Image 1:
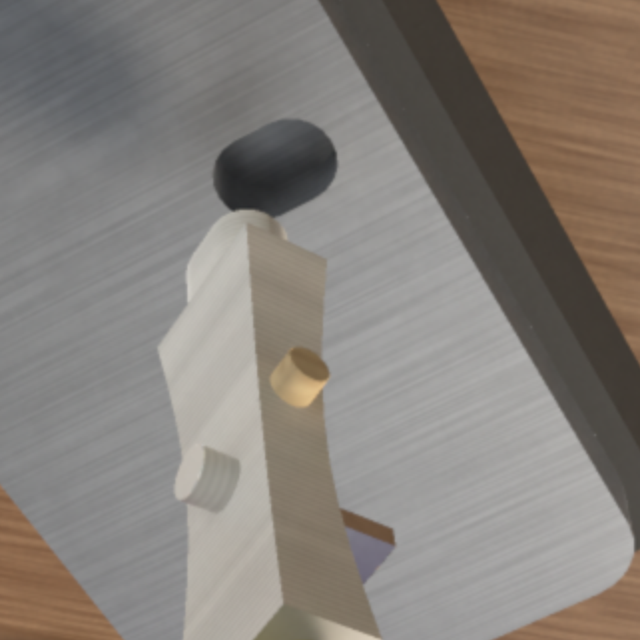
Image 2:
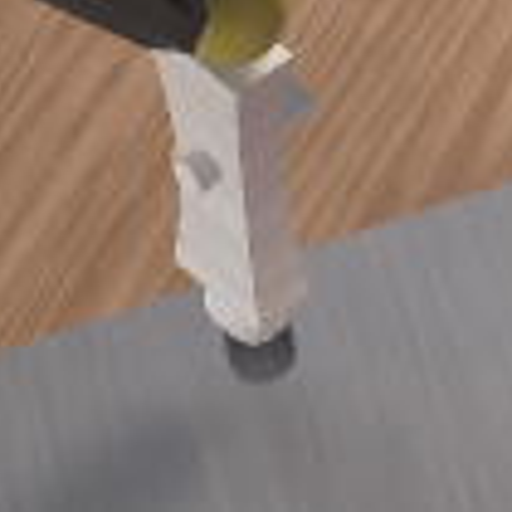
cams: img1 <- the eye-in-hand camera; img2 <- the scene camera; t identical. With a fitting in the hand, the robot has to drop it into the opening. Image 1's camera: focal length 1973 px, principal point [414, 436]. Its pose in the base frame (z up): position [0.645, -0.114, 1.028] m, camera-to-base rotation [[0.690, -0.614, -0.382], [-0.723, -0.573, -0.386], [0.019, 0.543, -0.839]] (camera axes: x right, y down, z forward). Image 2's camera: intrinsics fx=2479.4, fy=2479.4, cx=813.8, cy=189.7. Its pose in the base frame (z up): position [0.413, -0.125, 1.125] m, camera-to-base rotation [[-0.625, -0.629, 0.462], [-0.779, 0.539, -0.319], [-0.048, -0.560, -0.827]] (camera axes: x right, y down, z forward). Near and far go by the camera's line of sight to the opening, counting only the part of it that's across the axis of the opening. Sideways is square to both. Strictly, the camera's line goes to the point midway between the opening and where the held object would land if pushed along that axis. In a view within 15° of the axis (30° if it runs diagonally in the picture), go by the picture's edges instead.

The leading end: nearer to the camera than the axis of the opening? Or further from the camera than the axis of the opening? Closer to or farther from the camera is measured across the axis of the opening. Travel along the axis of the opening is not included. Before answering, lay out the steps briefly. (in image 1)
Image 1: leading end at [236, 255], opening at [275, 169]
Image 2: leading end at [246, 312], opening at [259, 343]
Let g be the gap along the axis, d the offset away from image 1's camera, and s the offset to the right in image 1
s ≈ -2.5 mm
In image 1 it looks 7.4 mm out along the axis: 0.43 g + 0.9 d + 0.01 s = 7.4
In image 2 it looks 4.0 mm out along the axis: 0.56 g - 0.57 d + 0.6 s = 4.0
Solving: g = 12.3 mm, d = 2.4 mm
Final answer: further

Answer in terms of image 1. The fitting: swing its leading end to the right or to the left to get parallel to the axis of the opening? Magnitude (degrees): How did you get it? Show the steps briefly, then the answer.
Leading end at [236, 255]
30 mm back along its center line: [258, 498]
If it were straight, that would be at [212, 450]
The difference has a component of 50.6 px to the right
At about 13.83 px/mm, that's 50.6 / 13.83 = 3.7 mm
Its back end leans asin(3.7 / 30) = 7° that way, so its leading end points to the left
Final answer: 7 degrees right

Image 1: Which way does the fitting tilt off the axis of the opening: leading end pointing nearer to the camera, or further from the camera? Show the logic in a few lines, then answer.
If it were straight, the fitting would be seen about 28° from end-on
It's seen about 36° from end-on
Its back end leans 36 - 28 = 8° further from the camera, so its leading end points nearer to the camera
Final answer: nearer

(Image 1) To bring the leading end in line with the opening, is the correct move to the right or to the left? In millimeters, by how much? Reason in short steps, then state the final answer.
Leading end at [236, 255], opening at [275, 169]
Gap along the axis ≈ 12.2 mm
Pushed straight in, it lands at [244, 191]
Its miss has a component of 28.0 px to the left
Scale that way ≈ 11.22 px/mm
Offset = 28.0 / 11.22 = 2.5 mm
Final answer: 2.5 mm right

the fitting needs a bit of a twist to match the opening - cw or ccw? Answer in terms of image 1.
cw

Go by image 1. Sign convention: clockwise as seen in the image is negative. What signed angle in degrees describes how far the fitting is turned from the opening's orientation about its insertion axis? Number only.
28

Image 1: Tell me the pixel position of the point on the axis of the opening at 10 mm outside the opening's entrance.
[270, 220]

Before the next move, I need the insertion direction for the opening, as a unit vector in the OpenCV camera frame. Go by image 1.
[-0.02, -0.54, 0.84]

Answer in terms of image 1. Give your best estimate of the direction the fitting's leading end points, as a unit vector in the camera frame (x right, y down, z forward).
[-0.12, -0.66, 0.74]

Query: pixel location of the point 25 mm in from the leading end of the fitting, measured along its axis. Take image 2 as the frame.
[232, 179]

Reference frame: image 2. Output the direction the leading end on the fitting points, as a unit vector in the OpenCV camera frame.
[-0.12, 0.62, 0.77]

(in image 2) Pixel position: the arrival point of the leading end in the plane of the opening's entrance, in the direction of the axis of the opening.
[270, 365]

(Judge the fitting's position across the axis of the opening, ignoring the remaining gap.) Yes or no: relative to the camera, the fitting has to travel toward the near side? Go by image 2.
No

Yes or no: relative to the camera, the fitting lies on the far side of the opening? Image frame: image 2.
No
